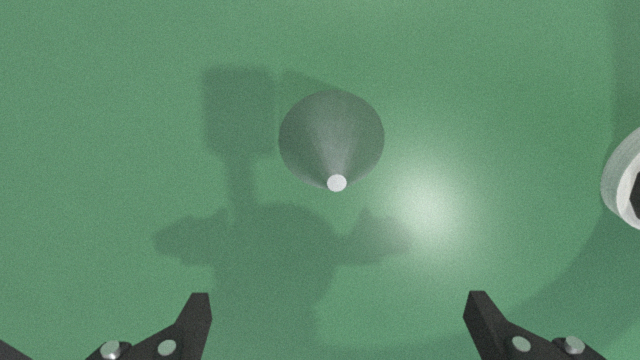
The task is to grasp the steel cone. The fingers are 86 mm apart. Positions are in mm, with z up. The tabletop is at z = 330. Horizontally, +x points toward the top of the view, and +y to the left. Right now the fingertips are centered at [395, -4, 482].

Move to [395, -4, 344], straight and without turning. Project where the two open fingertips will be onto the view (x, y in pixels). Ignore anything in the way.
[258, 144] and [390, 145]

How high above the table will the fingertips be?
14 mm

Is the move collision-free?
Yes

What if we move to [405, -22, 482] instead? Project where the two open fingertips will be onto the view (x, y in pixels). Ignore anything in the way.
[262, 282] and [525, 281]

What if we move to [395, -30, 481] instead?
[289, 304] and [541, 302]

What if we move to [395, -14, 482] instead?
[240, 305] and [495, 303]

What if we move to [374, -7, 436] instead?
[246, 265] and [429, 264]

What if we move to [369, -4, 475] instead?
[223, 341] and [447, 339]

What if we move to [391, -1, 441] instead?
[227, 240] and [425, 240]

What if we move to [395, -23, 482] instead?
[269, 305] and [523, 303]

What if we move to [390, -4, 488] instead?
[207, 333] and [470, 331]
